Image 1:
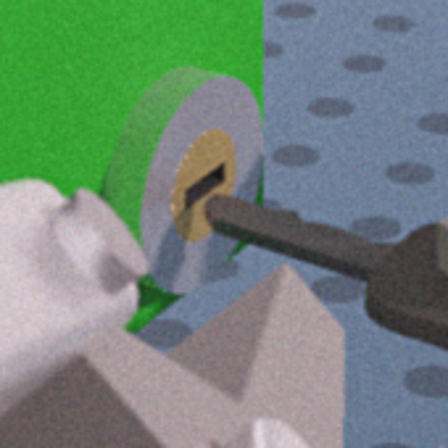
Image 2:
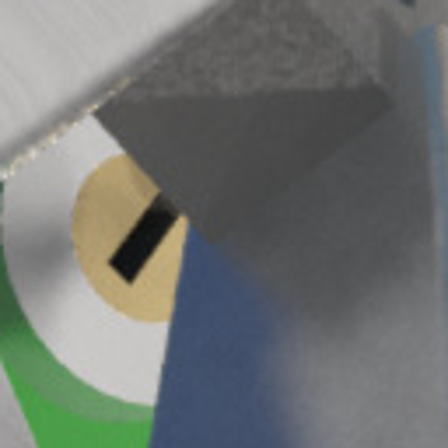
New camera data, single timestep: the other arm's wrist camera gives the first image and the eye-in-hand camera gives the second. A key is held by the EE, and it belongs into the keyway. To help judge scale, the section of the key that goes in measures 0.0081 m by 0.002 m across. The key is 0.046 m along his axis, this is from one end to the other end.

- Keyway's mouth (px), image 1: (204, 185)
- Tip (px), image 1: (209, 204)
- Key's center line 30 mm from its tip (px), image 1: (437, 277)
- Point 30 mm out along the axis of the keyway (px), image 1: (426, 248)
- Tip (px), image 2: (174, 198)
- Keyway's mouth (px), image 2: (145, 236)
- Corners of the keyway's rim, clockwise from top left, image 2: (161, 187), (183, 211), (129, 287), (106, 262)
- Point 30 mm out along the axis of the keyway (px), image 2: (379, 110)
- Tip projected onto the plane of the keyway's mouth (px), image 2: (157, 208)
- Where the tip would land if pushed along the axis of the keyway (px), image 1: (192, 199)
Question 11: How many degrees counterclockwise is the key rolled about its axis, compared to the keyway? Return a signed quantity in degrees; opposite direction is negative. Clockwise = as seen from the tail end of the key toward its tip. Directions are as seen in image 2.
0
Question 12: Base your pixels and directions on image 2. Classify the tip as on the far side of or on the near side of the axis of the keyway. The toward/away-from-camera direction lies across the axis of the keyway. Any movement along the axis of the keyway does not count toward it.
Far side
